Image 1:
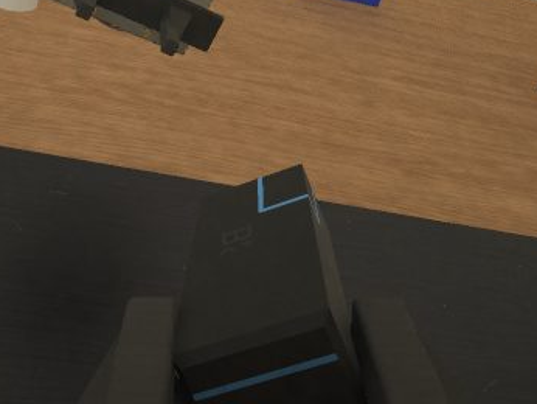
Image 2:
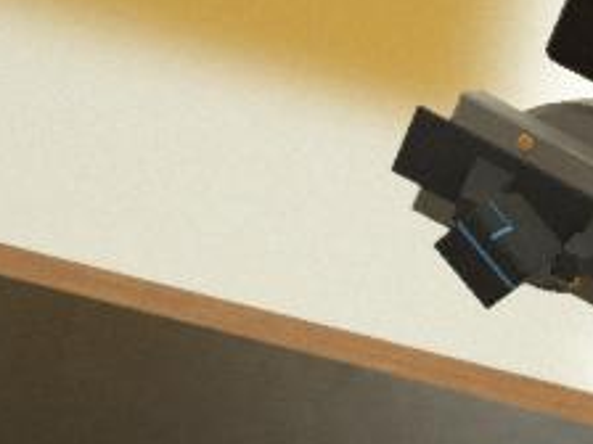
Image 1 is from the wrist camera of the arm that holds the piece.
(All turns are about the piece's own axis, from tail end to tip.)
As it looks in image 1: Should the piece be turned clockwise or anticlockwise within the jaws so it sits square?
clockwise
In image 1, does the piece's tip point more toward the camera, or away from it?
away
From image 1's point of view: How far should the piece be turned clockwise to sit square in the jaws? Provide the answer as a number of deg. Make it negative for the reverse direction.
22
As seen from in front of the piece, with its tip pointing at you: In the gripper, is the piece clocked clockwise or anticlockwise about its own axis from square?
clockwise
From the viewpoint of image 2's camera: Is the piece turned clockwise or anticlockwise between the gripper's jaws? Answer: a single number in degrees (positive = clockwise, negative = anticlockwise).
22
